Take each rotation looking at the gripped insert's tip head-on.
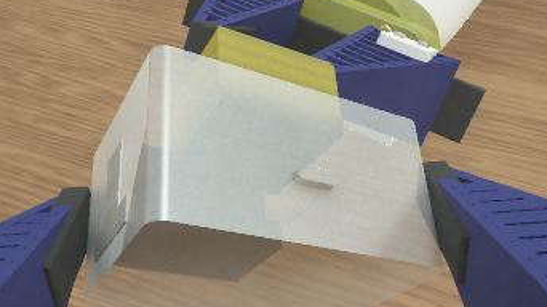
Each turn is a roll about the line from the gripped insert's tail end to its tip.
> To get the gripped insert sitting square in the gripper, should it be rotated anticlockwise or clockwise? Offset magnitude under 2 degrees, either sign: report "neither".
clockwise
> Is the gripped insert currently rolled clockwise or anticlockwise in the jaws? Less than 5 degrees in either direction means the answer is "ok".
anticlockwise
